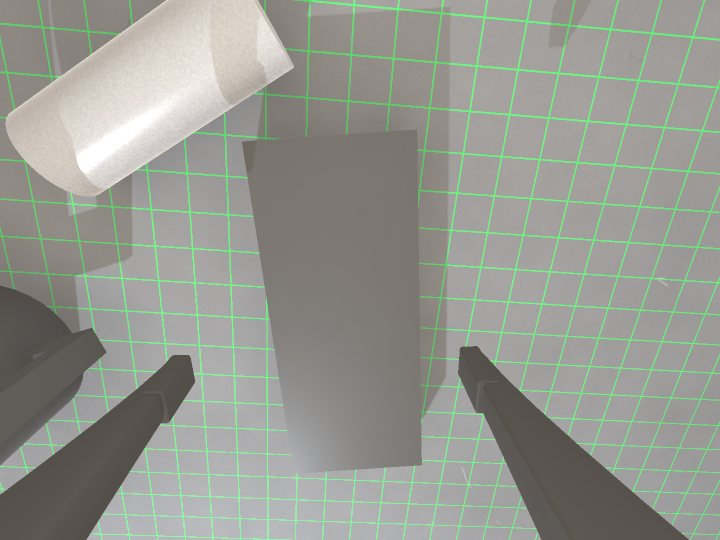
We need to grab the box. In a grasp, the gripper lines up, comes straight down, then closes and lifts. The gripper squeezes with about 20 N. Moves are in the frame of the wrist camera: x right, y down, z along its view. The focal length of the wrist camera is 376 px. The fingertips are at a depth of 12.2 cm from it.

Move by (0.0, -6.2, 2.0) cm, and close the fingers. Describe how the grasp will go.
It's held firmly, and lifts cleanly.

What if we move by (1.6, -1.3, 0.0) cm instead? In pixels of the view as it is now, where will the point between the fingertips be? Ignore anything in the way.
(374, 323)

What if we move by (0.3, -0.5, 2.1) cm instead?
(340, 336)
